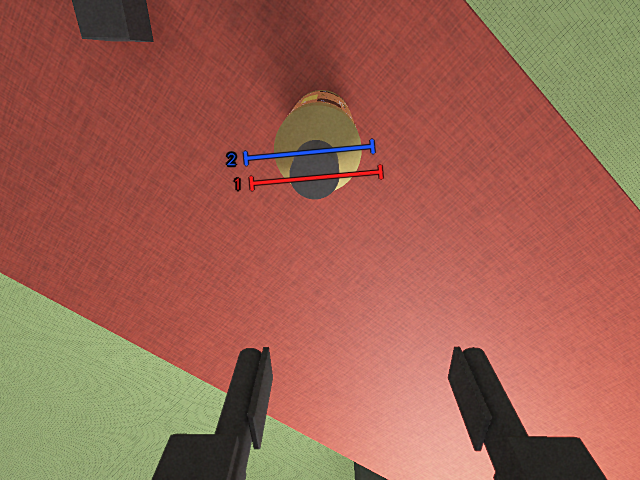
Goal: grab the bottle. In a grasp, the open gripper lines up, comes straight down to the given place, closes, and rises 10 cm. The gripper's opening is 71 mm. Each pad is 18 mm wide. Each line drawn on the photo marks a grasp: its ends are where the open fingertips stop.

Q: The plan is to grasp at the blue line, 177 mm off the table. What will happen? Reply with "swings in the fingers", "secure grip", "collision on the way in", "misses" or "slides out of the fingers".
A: secure grip
